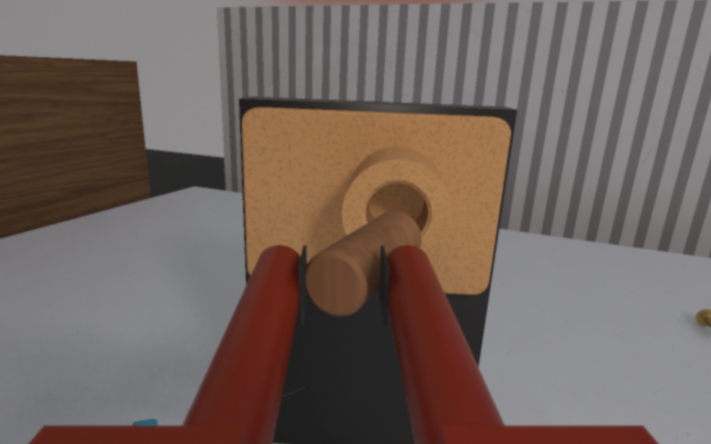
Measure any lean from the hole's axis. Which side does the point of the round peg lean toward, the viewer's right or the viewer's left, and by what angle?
The viewer's right, 20°
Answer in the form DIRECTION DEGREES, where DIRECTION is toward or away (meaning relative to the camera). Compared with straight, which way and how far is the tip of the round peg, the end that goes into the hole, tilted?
away 3
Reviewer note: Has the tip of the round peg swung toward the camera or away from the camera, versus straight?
The tip has swung 3° away from the camera.
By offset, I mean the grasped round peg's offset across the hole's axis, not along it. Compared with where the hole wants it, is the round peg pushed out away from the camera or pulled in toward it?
Pushed out
